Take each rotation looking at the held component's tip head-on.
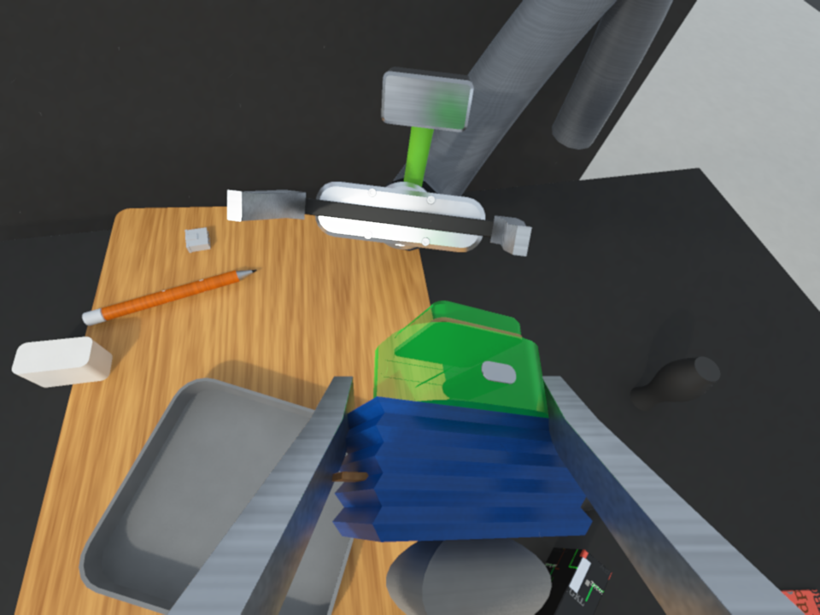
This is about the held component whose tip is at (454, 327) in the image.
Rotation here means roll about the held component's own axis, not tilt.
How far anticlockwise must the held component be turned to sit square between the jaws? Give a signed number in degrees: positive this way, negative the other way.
-27
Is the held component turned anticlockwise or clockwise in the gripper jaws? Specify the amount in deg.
Anticlockwise, 27°
